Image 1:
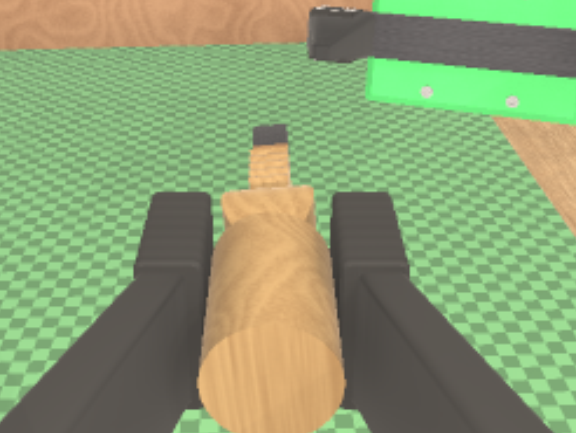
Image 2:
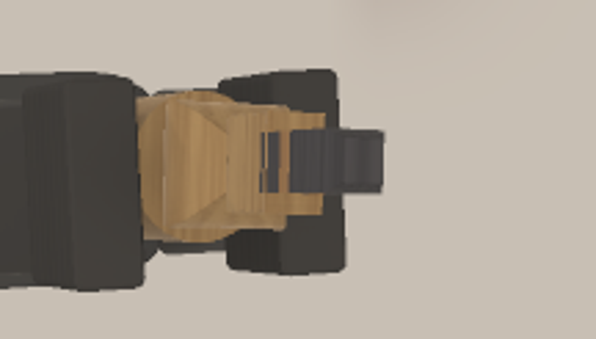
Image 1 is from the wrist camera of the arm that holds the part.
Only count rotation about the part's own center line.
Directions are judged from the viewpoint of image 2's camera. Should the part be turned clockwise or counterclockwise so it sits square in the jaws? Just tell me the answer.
counterclockwise

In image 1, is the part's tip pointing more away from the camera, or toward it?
away

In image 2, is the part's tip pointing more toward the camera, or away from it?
toward

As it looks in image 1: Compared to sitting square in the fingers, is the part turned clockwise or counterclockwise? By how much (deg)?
5° counterclockwise
